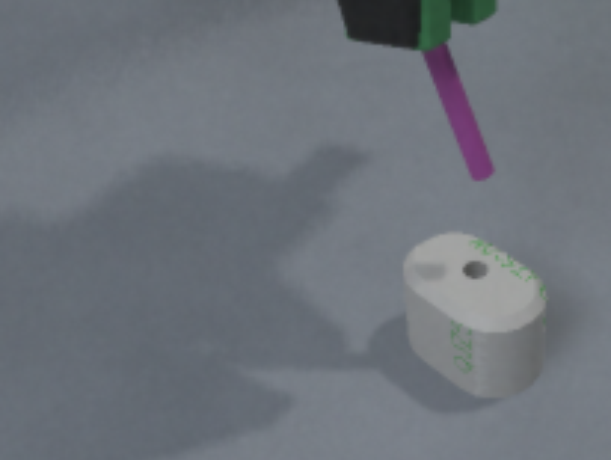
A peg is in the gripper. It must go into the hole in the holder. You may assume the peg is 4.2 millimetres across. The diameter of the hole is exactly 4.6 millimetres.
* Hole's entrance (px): [475, 269]
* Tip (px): [483, 175]
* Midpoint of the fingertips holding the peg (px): [423, 26]
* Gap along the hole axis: 1.9 cm
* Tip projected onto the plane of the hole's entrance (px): [484, 257]

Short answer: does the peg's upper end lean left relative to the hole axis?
Yes

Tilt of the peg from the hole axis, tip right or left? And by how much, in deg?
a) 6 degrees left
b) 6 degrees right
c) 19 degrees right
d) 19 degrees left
c

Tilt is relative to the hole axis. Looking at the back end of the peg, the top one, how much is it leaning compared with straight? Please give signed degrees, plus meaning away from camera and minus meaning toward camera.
+12°

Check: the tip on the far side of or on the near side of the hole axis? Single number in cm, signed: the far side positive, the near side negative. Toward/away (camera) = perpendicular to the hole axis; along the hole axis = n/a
0.3
